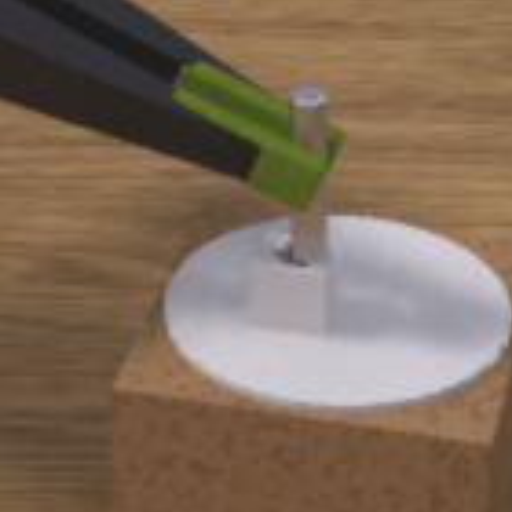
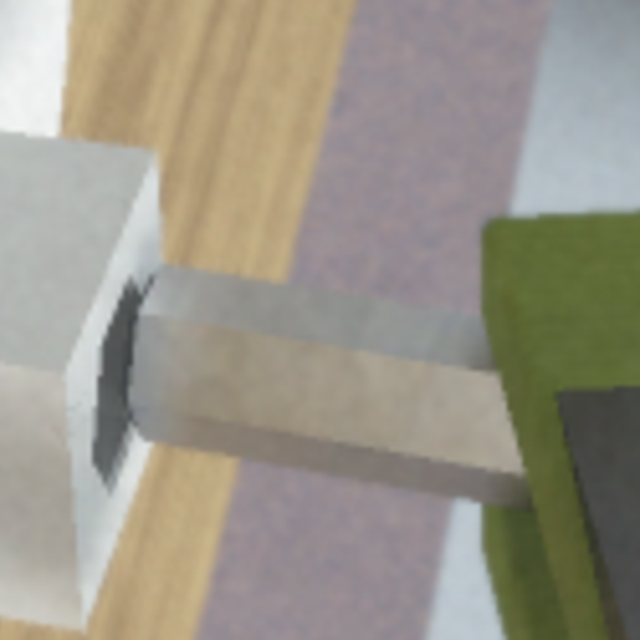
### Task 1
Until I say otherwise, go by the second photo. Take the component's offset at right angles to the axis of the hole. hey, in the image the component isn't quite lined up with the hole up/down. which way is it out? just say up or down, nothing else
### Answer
up
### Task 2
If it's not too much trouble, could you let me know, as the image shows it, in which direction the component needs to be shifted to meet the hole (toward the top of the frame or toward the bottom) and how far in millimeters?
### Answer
Toward the bottom of the frame, 2 mm
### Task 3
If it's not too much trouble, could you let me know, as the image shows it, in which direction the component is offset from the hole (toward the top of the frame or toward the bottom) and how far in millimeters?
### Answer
Toward the top of the frame, 2 mm
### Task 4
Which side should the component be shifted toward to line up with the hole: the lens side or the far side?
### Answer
the lens side
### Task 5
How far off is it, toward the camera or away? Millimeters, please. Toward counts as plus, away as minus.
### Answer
-2 mm
